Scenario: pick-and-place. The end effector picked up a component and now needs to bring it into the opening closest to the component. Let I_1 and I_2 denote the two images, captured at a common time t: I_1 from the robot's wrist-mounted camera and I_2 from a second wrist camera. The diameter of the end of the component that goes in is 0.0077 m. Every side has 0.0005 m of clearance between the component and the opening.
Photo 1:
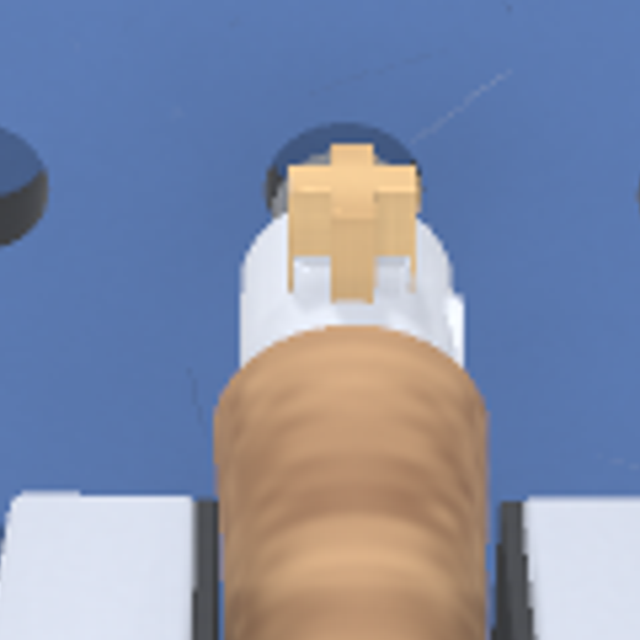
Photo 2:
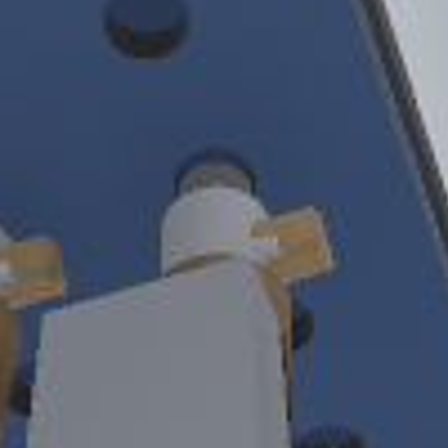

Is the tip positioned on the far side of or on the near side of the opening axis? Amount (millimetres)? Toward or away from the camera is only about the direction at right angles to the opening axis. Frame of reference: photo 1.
0.0 mm
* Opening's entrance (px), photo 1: x=343, y=189
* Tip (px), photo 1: x=344, y=206
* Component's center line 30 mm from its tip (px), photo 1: x=354, y=560
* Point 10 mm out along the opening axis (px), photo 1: x=347, y=294
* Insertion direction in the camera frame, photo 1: [0.01, -0.59, 0.81]
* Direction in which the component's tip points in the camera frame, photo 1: [0.02, -0.58, 0.81]
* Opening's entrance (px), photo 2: x=214, y=182
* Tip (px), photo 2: x=215, y=191
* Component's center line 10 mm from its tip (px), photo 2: x=216, y=247
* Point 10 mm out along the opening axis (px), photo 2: x=216, y=238
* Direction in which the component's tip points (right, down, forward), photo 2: [0.02, -0.58, 0.82]
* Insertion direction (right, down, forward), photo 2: [0.02, -0.58, 0.81]
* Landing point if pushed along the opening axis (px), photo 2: x=214, y=182
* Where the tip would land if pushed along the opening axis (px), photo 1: x=343, y=189
